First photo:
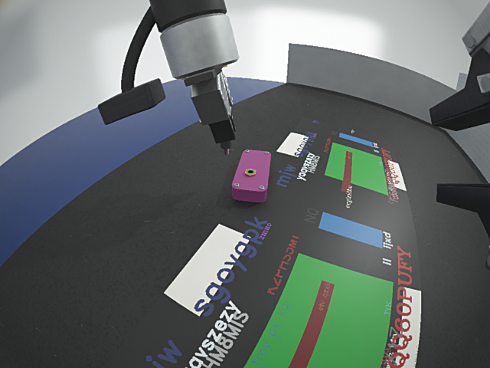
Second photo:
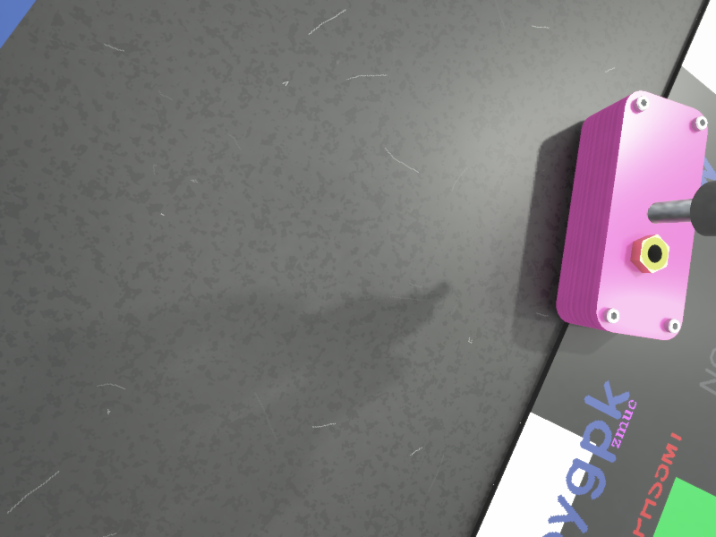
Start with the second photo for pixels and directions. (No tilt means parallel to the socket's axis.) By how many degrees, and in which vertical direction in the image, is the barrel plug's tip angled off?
6° up

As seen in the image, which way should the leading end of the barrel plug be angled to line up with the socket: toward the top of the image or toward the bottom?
bottom

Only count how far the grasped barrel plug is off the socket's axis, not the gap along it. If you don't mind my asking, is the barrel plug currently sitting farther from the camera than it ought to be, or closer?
closer

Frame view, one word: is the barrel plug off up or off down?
up

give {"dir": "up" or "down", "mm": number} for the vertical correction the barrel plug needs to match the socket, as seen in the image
{"dir": "down", "mm": 12.0}
